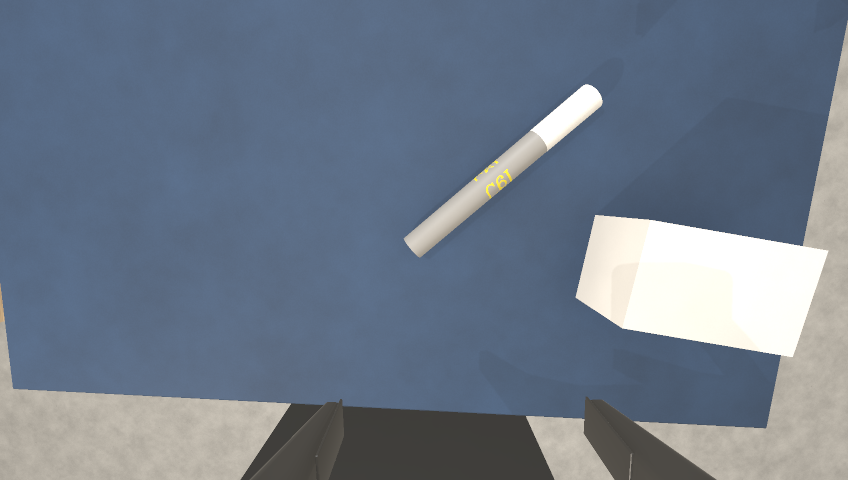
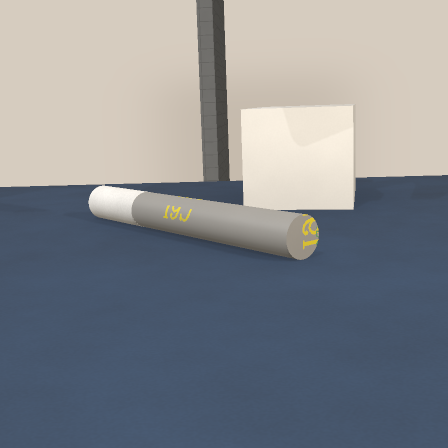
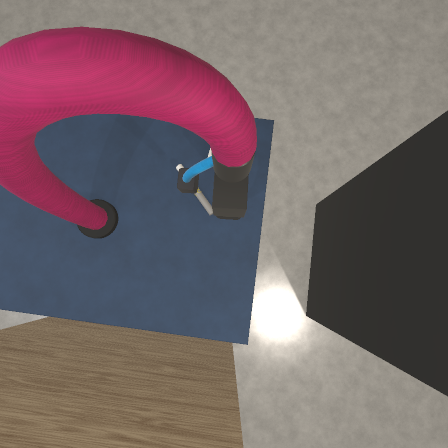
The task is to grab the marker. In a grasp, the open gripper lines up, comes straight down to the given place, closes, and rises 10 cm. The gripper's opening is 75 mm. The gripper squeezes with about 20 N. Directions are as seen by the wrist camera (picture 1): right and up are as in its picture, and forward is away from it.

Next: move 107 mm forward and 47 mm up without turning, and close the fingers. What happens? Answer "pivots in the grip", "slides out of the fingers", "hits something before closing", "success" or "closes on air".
slides out of the fingers
